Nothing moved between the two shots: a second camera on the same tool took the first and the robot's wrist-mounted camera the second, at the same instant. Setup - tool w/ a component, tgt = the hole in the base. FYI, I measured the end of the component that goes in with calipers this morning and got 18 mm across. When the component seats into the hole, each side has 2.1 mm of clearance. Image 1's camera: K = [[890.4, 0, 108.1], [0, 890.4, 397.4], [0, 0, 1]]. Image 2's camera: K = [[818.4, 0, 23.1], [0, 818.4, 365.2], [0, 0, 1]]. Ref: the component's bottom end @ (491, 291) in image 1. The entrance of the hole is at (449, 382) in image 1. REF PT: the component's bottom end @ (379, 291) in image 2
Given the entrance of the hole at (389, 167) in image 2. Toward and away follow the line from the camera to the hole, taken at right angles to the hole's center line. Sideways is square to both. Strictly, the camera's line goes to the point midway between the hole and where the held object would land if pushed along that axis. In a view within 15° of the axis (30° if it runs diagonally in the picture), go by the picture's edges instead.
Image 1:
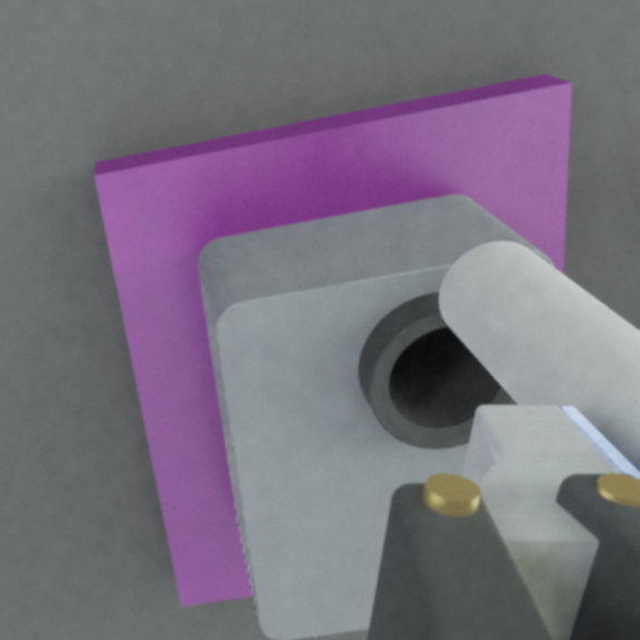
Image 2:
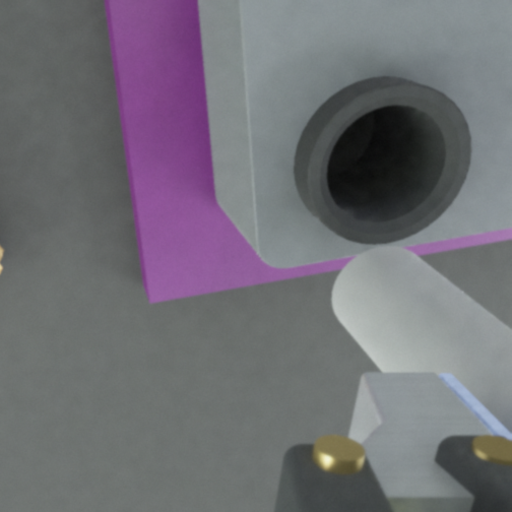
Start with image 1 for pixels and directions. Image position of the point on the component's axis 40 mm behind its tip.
(609, 399)
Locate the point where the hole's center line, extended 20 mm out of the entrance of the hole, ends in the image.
(488, 435)
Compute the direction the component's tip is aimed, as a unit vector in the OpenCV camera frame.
[-0.01, -0.47, 0.88]
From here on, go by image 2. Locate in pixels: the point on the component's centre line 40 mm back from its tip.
(482, 390)
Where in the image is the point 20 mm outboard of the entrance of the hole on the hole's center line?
(438, 195)
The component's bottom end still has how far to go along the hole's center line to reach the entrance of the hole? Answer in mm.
8 mm
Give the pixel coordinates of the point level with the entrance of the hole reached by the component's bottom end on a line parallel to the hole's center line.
(364, 276)
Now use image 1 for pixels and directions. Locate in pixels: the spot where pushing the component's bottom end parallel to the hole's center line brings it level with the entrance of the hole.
(474, 275)
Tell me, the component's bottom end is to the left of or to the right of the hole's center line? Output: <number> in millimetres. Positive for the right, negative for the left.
+16
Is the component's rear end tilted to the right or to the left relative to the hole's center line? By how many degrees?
0 degrees
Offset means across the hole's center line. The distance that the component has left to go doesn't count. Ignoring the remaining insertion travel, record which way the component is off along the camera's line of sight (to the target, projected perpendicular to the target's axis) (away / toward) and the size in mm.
Toward, 15 mm
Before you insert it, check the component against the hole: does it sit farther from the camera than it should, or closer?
Closer
